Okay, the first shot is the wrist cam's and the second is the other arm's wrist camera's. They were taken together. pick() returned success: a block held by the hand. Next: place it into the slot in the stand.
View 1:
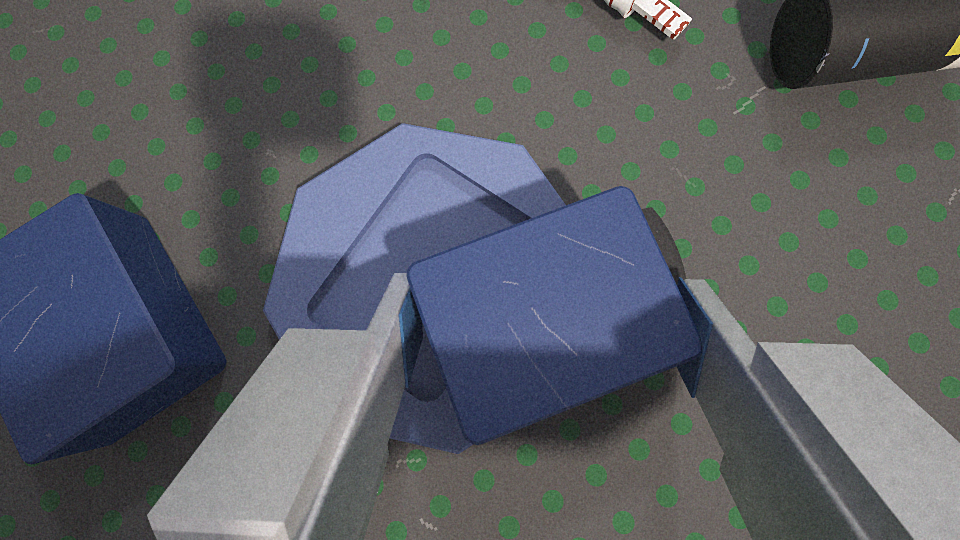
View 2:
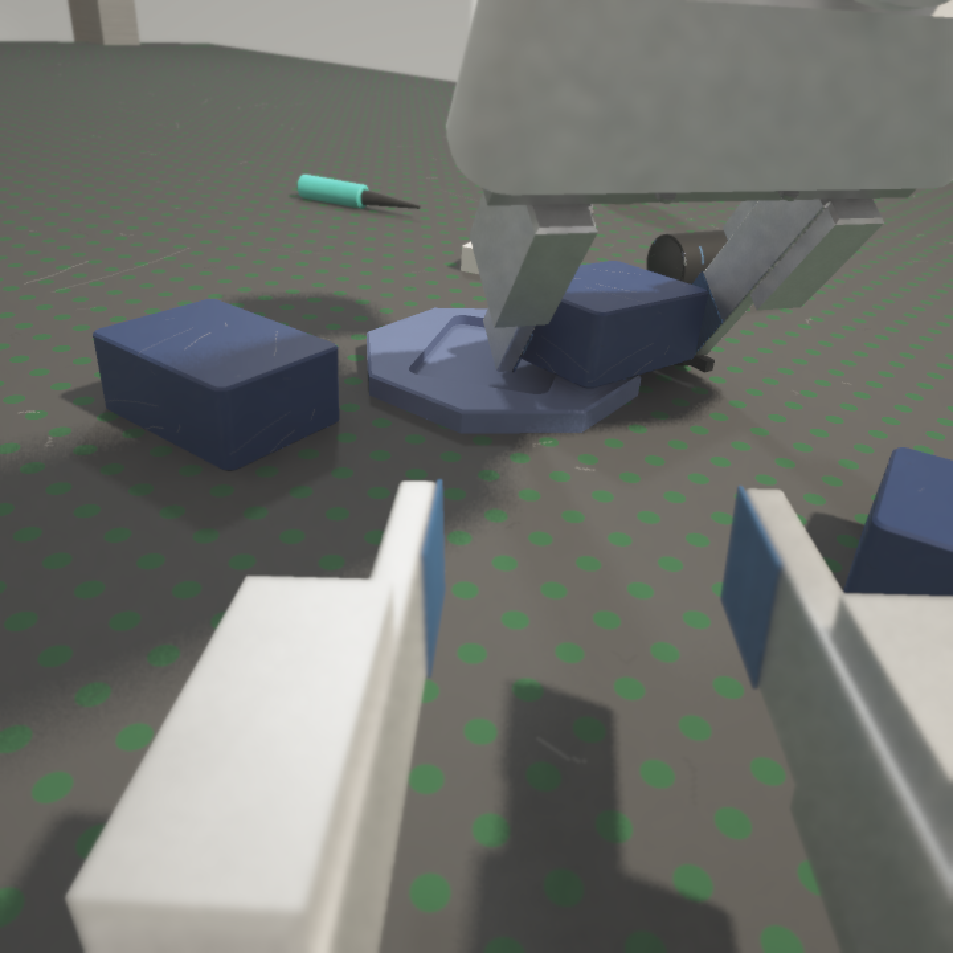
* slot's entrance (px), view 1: (426, 272)
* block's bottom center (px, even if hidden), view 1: (540, 318)
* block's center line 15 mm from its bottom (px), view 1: (547, 312)
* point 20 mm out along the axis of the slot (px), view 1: (413, 258)
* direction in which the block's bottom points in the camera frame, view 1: [0.01, 0.19, 0.98]
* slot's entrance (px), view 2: (496, 350)
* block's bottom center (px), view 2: (597, 353)
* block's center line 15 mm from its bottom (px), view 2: (604, 308)
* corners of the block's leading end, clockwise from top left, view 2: (497, 347), (604, 323), (694, 358), (588, 389)
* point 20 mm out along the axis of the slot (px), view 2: (501, 291)
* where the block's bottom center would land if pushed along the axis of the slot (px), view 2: (596, 358)
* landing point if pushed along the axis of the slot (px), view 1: (539, 318)
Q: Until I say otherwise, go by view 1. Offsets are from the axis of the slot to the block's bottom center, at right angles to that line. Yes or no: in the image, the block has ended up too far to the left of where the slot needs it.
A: No
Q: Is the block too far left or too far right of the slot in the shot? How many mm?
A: Right, 30.4 mm
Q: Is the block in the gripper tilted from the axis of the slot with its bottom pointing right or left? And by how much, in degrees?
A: 2 degrees left
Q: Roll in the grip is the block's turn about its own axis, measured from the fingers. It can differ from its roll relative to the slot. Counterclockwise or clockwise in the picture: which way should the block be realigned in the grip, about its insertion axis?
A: clockwise
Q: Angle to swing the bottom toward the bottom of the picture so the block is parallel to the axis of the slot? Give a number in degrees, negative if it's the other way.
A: -1
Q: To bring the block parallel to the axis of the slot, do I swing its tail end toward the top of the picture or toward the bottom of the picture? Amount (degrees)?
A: 1 degree down
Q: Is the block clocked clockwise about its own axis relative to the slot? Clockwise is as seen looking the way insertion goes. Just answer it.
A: yes
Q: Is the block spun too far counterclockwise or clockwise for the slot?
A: Clockwise
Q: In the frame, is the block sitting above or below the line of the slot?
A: Below
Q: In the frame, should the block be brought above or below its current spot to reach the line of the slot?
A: Above
